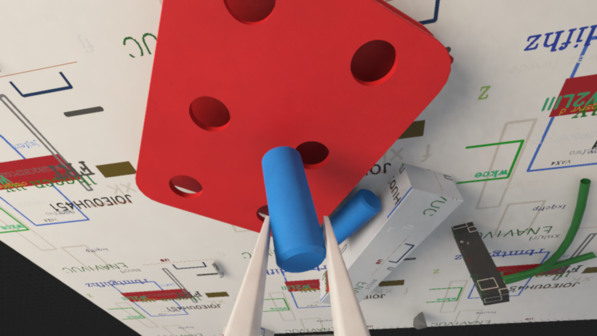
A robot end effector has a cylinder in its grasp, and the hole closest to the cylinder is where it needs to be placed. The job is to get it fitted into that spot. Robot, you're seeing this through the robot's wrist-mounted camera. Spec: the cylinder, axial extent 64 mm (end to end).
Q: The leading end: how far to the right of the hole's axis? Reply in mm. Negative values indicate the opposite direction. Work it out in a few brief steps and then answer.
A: Leading end at (281, 158), hole at (311, 155)
Gap along the axis ≈ 13.8 mm
Pushed straight in, it lands at (282, 144)
Its miss has a component of 29.3 px left
Scale that way ≈ 1.63 px/mm
Offset = 29.3 / 1.63 = 18.0 mm
Final answer: -18.0
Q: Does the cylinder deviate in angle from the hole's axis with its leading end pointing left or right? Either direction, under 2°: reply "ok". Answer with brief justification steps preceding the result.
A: Leading end at (281, 158)
50 mm back along its center line: (296, 234)
If it were straight, that would be at (274, 230)
The difference has a component of 22.6 px right
At about 2.22 px/mm, that's 22.6 / 2.22 = 10.2 mm
Its rear end leans asin(10.2 / 50) = 12° that way, so its leading end points left
Final answer: Left
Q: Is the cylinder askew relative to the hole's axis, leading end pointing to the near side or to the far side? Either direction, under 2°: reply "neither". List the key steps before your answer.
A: If it were straight, the cylinder would be seen about 40° from end-on
It's seen about 45° from end-on
Its rear end leans 45 - 40 = 5° to the far side, so its leading end points to the near side
Final answer: Near side
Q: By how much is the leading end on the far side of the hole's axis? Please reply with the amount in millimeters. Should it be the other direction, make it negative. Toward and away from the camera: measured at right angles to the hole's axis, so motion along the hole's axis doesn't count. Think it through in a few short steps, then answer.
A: Leading end at (281, 158), hole at (311, 155)
Gap along the axis ≈ 13.8 mm
Pushed straight in, it lands at (282, 144)
Its miss has a component of 10.7 px to the near side
Scale that way ≈ 1.29 px/mm
Offset = 10.7 / 1.29 = 8.3 mm
Final answer: -8.3
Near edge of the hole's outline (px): (312, 141)
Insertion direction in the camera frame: [0.02, -0.68, 0.73]
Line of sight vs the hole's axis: 39°
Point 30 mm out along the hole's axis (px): (312, 190)
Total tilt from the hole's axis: 13°
